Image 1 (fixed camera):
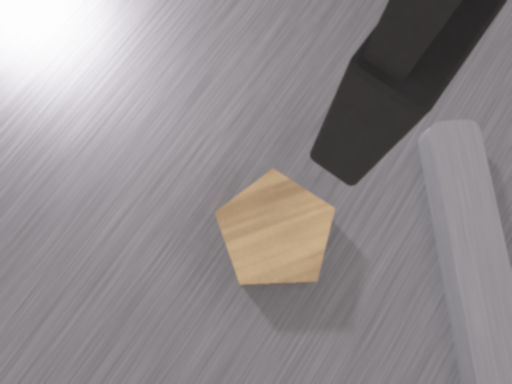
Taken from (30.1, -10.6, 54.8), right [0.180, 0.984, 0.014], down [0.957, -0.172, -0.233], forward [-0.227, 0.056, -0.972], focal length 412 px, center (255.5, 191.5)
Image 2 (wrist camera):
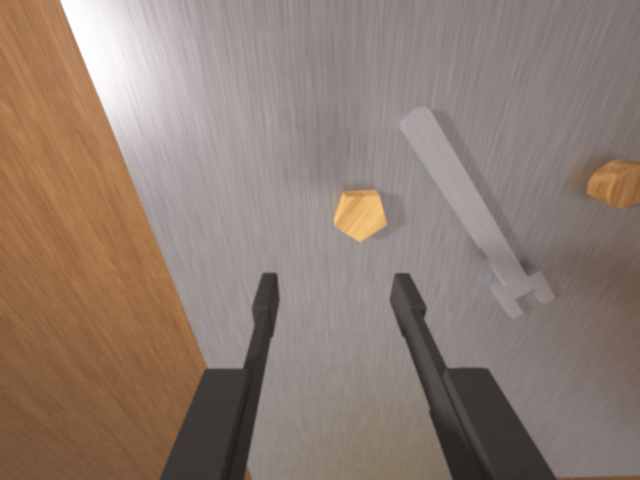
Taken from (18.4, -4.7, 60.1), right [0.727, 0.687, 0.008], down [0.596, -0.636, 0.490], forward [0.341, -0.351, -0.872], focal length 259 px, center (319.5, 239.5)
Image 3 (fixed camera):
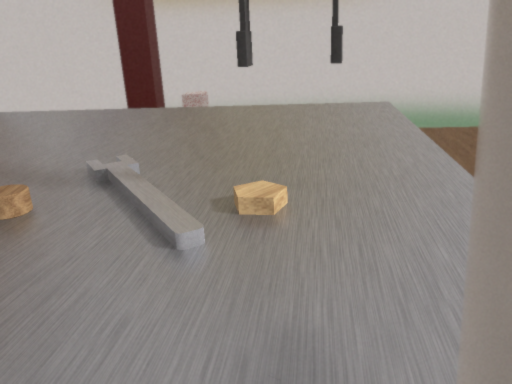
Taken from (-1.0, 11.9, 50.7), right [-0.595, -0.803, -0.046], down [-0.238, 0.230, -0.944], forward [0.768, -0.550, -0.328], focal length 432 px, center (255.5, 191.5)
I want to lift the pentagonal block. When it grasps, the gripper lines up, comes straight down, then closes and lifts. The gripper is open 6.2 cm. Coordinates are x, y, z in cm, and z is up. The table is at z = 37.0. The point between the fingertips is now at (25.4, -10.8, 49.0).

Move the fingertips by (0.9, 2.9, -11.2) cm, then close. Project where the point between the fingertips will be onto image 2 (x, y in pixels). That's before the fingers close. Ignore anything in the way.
(357, 192)

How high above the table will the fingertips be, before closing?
0.7 cm

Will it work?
Yes
